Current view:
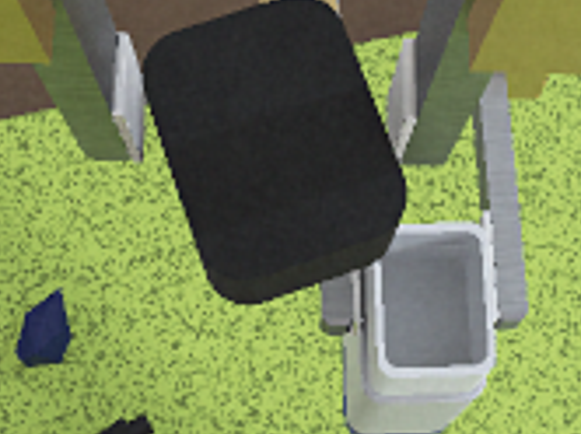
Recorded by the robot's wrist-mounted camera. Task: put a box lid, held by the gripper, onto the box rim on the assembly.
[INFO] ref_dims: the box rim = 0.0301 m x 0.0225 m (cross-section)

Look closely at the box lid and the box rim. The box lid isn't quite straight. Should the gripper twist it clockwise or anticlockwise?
clockwise

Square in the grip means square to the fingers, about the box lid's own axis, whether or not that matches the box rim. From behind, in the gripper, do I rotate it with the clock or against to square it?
with

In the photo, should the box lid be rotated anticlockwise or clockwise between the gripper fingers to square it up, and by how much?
It should be rotated 21° clockwise between the fingers.

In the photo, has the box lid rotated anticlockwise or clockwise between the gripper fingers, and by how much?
It has rotated 21° anticlockwise between the fingers.

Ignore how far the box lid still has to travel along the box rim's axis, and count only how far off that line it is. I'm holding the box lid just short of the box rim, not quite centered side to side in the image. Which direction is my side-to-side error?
Leftward.

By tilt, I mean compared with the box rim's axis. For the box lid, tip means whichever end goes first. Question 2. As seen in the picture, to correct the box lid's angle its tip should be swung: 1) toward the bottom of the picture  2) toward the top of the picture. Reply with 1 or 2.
1

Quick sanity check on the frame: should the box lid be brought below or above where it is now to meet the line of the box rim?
Below
